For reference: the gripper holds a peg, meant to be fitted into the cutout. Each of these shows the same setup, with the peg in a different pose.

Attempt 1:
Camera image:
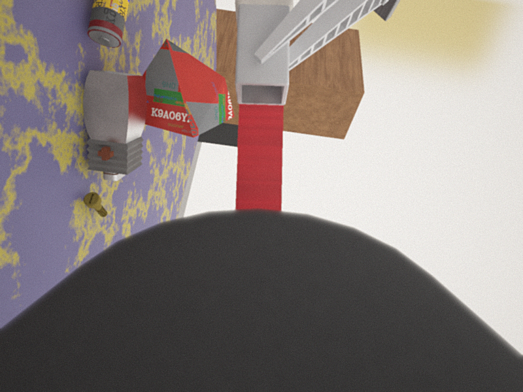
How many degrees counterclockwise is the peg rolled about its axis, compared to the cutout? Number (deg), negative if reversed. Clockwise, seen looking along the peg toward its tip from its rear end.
0.0

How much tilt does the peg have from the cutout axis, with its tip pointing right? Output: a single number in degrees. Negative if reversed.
0.0

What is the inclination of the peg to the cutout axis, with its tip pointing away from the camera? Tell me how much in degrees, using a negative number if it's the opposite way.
0.0

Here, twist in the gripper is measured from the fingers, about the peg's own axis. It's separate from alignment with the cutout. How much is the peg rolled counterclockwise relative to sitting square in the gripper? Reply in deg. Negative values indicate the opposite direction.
0.0
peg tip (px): (261, 112)
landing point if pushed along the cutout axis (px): (261, 95)
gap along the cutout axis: 8.3 mm

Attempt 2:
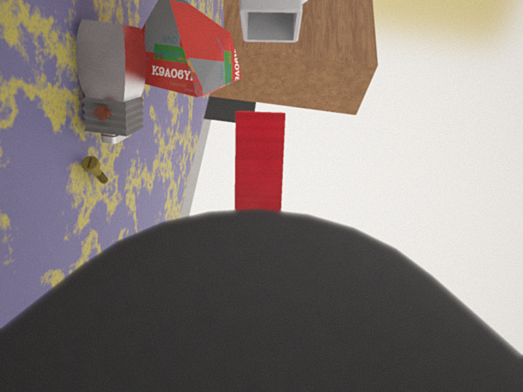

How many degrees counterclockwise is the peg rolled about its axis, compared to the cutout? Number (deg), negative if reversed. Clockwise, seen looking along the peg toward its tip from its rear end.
0.2

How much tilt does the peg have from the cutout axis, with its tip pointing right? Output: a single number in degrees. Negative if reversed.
0.3

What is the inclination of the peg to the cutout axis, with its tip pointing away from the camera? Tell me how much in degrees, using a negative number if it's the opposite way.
-19.7

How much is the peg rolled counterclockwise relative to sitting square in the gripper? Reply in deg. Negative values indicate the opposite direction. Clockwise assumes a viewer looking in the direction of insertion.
1.7
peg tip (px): (261, 111)
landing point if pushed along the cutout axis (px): (263, 36)
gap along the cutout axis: 30.9 mm

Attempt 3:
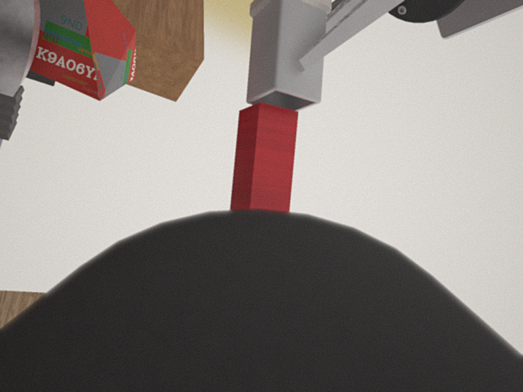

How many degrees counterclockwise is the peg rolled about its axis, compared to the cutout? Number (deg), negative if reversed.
1.2

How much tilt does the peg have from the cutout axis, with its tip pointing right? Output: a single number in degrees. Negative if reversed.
1.0

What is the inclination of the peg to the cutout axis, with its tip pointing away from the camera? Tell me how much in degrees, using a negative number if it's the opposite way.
-2.8

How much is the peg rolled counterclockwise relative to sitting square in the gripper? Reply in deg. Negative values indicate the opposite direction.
-29.0
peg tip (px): (268, 111)
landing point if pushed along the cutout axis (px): (268, 109)
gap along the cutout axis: 0.7 mm

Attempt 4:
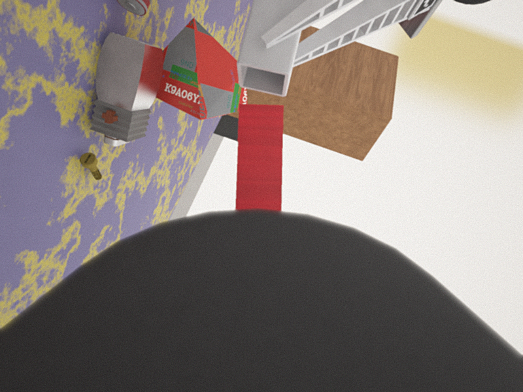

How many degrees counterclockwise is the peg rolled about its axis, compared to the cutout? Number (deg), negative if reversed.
0.0

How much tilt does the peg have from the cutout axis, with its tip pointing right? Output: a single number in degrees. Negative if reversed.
-11.7

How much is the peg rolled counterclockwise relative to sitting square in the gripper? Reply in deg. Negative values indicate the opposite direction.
0.0
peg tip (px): (261, 112)
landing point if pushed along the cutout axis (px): (267, 85)
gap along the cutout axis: 13.1 mm

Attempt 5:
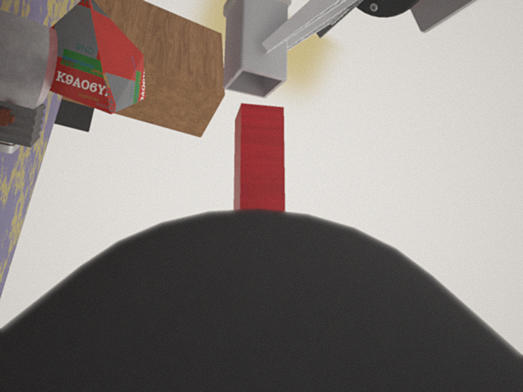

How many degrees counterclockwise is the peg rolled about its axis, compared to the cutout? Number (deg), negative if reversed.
13.4

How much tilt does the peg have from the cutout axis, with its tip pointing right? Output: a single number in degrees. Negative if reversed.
-1.4

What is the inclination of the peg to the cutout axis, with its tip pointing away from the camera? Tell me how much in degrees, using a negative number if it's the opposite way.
1.8

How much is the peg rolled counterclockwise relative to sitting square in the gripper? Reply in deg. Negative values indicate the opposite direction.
-11.7
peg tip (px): (258, 113)
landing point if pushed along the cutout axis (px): (259, 85)
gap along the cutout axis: 13.1 mm

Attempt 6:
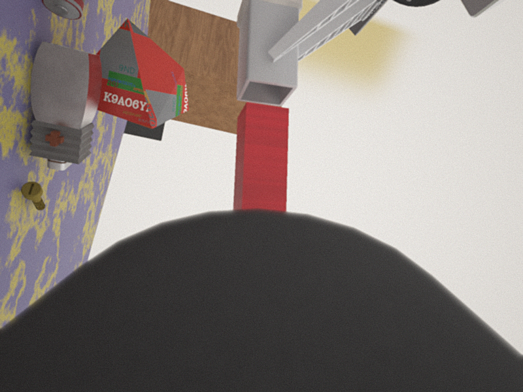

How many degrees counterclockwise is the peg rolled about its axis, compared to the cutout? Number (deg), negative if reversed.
-0.8

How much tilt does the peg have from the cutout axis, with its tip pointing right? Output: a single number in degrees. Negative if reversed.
0.3

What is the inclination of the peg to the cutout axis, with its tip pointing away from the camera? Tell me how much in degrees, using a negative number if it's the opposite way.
0.0

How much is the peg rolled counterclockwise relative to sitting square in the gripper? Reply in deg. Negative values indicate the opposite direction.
-14.9
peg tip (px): (262, 113)
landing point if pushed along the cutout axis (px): (262, 95)
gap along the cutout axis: 8.0 mm

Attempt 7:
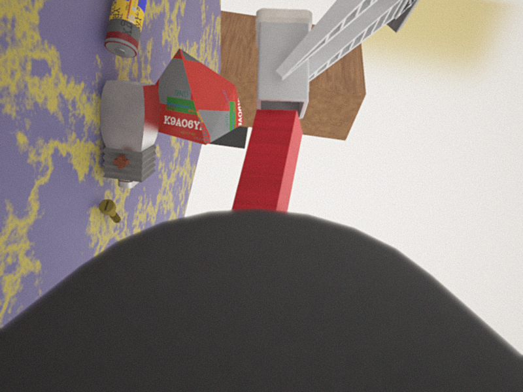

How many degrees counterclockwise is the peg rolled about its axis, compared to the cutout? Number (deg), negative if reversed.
16.3

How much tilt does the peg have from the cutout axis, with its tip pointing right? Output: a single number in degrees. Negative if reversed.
9.8

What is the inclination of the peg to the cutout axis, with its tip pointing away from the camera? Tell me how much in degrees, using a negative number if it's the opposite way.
12.7

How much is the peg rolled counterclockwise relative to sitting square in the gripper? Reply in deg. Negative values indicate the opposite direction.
15.2
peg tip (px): (280, 121)
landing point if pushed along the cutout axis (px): (280, 112)
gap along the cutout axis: 4.4 mm

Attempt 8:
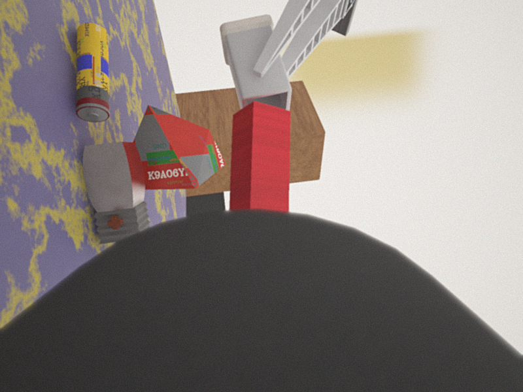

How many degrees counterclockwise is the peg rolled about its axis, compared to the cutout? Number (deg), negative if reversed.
-31.1

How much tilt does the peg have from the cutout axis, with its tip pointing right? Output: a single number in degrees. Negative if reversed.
16.8

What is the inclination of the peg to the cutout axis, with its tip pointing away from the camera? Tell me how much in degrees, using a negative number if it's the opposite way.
-7.8

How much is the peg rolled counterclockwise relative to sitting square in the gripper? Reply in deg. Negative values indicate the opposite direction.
-31.1
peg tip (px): (261, 112)
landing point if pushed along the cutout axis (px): (257, 101)
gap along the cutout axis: 6.0 mm
